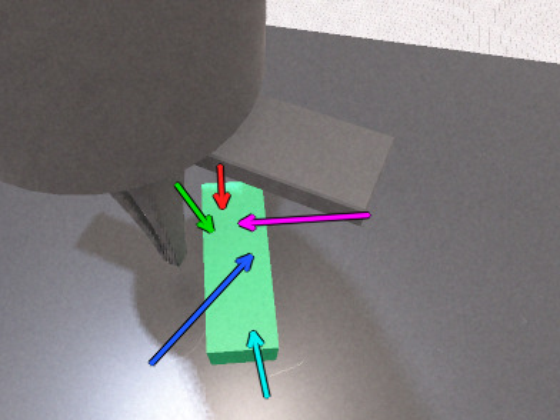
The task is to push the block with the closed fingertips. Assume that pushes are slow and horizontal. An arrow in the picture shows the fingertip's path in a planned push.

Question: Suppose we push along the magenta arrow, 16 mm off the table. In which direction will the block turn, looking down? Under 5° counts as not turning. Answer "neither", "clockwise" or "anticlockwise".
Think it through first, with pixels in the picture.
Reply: The push goes from (368, 215) to (241, 223).
In the picture, it goes mostly left.
The center of mass is at (237, 268). Projected to the push's height, it's at (237, 263).
The push's line passes above the center of mass.
Pushing left, above the center of mass, turns it counterclockwise.
Answer: anticlockwise
